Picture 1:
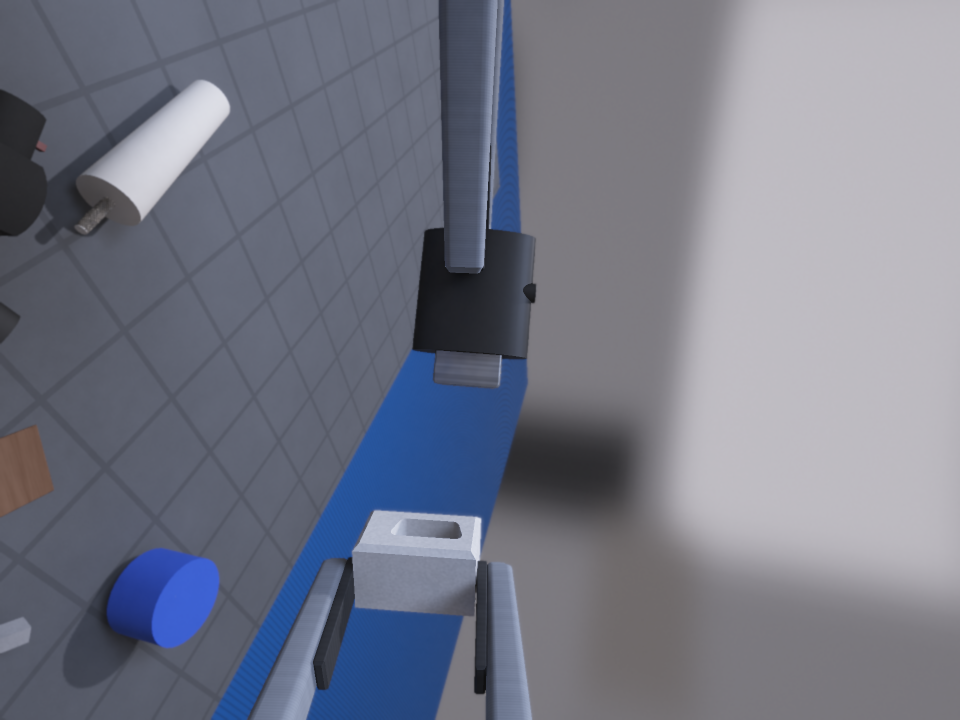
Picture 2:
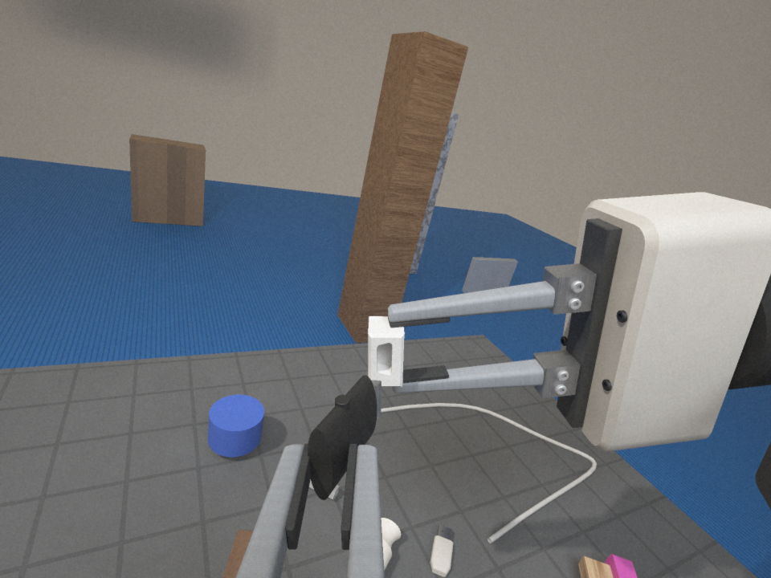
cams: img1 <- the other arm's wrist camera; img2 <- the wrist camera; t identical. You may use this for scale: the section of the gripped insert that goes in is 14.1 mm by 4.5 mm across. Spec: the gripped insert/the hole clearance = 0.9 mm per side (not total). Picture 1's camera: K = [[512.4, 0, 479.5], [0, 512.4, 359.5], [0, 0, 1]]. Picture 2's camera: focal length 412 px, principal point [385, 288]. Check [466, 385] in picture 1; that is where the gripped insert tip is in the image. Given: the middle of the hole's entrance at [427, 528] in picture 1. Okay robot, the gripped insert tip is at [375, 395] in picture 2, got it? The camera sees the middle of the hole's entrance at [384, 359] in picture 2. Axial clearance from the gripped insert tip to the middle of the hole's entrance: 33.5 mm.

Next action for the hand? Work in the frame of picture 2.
Tilt the gripped insert's rear end 25 degrees to the right, pivoting on its tip. Move the gripped insert 3 mm to the right and 8 mm further from the camera. Then push it straight in.
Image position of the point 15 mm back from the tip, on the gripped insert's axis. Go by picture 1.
[472, 316]
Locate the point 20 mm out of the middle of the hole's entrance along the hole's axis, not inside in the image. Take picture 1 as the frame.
[427, 448]
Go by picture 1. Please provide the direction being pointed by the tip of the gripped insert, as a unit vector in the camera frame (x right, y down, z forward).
[-0.08, 0.99, -0.14]
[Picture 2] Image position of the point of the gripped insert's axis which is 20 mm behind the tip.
[345, 433]
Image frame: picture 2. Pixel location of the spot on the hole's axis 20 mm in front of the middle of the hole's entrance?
[384, 389]
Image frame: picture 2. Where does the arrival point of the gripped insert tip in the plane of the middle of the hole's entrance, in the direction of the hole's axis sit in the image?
[376, 342]
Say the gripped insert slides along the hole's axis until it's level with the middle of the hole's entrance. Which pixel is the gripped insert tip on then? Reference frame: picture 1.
[463, 522]
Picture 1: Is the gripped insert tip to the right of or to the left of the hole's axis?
Right
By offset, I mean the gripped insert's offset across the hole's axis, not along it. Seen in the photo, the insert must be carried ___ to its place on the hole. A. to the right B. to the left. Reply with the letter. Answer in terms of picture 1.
B
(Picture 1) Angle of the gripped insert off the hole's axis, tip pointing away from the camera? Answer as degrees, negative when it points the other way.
-25
